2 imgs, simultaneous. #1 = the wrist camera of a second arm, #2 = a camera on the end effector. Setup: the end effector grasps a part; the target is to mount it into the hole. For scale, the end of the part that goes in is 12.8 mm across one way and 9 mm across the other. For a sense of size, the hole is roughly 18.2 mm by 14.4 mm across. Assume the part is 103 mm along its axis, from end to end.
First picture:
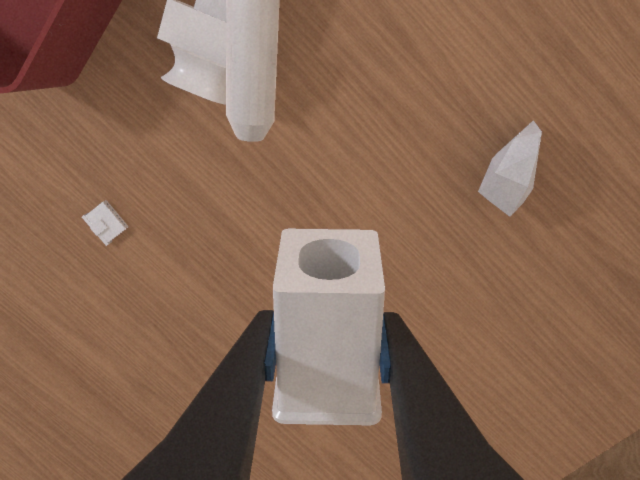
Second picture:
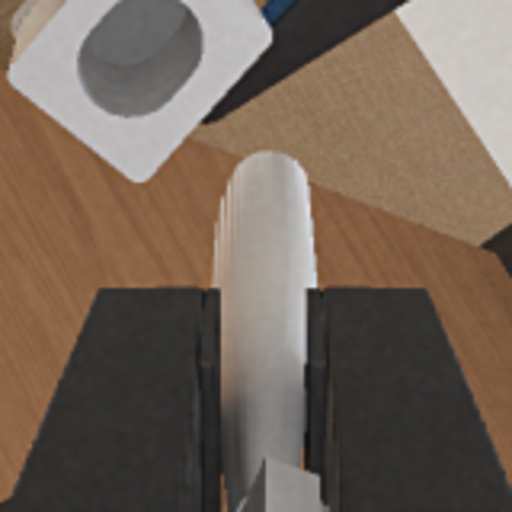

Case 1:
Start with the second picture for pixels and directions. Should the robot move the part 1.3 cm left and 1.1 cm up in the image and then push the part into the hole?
No. Swing the part's rear end 6° right, pivoting on its leading end. Twist it 20° clockwise, as seen from its rear end. Then make that move, and slide it straight in.
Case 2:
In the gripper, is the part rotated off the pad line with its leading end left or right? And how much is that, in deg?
0°
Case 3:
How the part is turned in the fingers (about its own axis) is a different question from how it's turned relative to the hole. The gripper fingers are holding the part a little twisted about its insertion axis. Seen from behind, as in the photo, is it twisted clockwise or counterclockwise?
Clockwise
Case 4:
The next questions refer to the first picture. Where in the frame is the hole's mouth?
x=329, y=258
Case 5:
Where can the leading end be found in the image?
x=249, y=136
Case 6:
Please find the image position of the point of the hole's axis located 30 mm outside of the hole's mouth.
x=331, y=136
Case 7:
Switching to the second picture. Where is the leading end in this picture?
x=262, y=192
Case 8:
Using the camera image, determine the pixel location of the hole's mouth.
x=140, y=55
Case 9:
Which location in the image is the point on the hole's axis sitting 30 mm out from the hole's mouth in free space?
x=148, y=106
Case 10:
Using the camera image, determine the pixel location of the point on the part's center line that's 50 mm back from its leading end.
x=262, y=365
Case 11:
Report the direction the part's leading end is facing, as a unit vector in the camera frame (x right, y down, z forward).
[0.00, -0.47, 0.88]
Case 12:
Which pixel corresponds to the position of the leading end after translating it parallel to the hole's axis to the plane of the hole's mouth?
x=238, y=130
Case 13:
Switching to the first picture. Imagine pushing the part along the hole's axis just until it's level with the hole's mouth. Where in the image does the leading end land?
x=256, y=258
